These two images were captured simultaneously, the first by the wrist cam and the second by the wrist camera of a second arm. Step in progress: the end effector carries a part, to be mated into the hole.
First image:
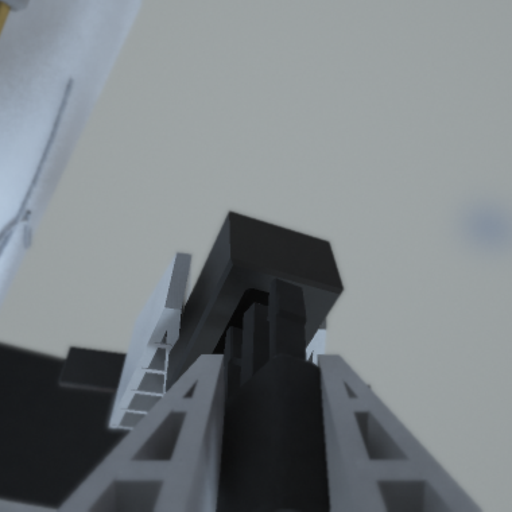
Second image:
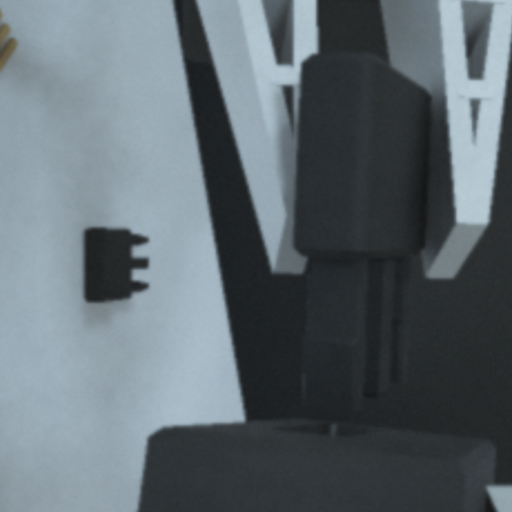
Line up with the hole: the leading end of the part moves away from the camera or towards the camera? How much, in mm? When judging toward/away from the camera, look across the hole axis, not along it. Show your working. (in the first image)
The first image: tip at (263, 310), hole at (242, 330)
The second image: tip at (358, 392), hole at (333, 429)
Let g be the gap along the axis, d the offset away from the first image's camera, and s the offset to the right in the first image
s ≈ 4.8 mm
In the first image it looks -3.7 mm out along the axis: 0.73 g + 0.69 d - 0.02 s = -3.7
In the second image it looks 4.7 mm out along the axis: 1.0 g - 0.05 d + 0.01 s = 4.7
Solving: g = 4.2 mm, d = -9.6 mm
Final answer: away, 9.6 mm

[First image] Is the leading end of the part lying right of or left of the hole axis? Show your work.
Tip at (263, 310), hole at (242, 330)
Gap along the axis ≈ 4.2 mm
Pushed straight in, it lands at (261, 296)
Its miss has a component of 21.9 px right
Scale that way ≈ 4.57 px/mm
Offset = 21.9 / 4.57 = 4.8 mm
Final answer: right

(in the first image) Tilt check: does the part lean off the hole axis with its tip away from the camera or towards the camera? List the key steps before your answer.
Tip at (263, 310)
30 mm back along its center line: (260, 465)
If it were straight, that would be at (276, 448)
The difference has a component of 19.4 px away from the camera
At about 3.62 px/mm, that's 19.4 / 3.62 = 5.4 mm
Its tail end leans asin(5.4 / 30) = 10° that way, so its tip points towards the camera
Final answer: towards

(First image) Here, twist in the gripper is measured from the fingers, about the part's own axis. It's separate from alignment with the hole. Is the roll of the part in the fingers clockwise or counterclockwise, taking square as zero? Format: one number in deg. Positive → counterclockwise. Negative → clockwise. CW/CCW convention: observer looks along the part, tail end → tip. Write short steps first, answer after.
Across its tip, its midline runs from (249, 306) to (276, 315)
Square in the fingers, that would run from (247, 310) to (278, 310)
So it's rolled about 30° clockwise
Final answer: -30

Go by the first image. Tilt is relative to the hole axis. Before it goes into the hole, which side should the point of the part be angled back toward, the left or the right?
It should be angled back toward the left.

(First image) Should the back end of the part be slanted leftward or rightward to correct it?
It should be slanted rightward.

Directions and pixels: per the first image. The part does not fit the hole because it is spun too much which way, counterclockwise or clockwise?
clockwise

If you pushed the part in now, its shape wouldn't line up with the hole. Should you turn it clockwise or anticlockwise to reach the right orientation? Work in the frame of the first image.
Turn it anticlockwise.
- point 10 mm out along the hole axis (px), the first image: (244, 366)
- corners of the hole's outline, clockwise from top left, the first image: (247, 286), (280, 295), (237, 369), (207, 362)
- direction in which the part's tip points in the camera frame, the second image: [-0.04, 1.00, 0.00]
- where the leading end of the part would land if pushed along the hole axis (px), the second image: (355, 427)

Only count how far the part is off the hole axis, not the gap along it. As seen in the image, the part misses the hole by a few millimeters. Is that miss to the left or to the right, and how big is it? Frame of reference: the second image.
To the right, 2.5 mm

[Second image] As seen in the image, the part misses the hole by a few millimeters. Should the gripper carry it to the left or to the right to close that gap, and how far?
To the left, 2.5 mm

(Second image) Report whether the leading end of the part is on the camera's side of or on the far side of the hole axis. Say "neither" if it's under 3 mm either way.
far side

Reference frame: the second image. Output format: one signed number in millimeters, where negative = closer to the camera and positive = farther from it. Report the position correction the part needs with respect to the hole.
-10.5
